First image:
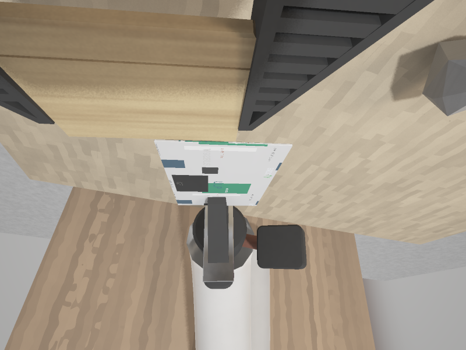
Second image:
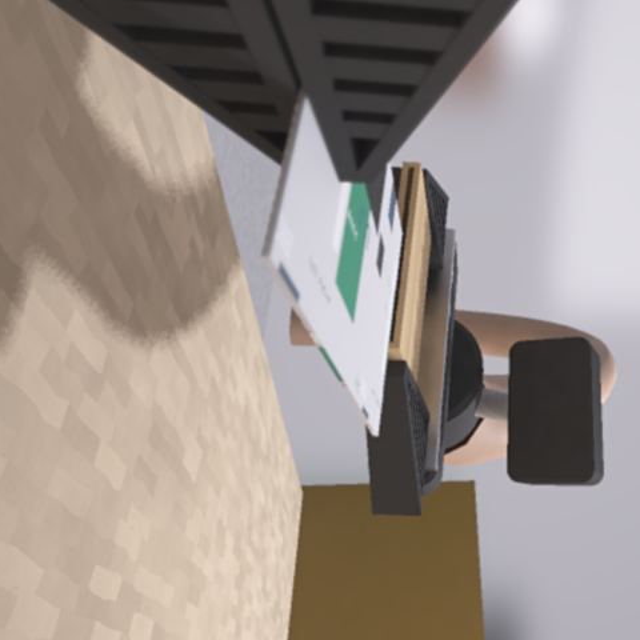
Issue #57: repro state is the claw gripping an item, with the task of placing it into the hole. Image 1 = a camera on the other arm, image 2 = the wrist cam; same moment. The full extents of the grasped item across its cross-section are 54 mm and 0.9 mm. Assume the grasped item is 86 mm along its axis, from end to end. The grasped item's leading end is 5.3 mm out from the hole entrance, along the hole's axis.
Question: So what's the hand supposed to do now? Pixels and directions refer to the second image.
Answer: Move the item 8.4 mm to the right and 24.2 mm away from the viewer. Then push it straight in.
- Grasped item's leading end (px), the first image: (224, 142)
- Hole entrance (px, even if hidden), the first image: (155, 132)
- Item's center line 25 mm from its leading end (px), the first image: (221, 168)
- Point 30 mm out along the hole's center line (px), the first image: (167, 165)
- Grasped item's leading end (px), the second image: (388, 327)
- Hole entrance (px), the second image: (401, 248)
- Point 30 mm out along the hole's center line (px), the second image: (386, 183)
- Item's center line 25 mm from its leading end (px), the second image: (376, 282)
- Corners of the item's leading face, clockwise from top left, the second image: (398, 237), (401, 238), (378, 430), (374, 430)
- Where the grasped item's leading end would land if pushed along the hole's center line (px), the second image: (391, 334)
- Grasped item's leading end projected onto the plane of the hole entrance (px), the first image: (225, 135)
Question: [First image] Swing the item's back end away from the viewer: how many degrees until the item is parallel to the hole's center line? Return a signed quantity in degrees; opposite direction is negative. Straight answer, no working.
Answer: 1
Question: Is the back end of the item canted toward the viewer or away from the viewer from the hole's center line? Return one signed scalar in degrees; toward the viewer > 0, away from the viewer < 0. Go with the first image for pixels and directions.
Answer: 1
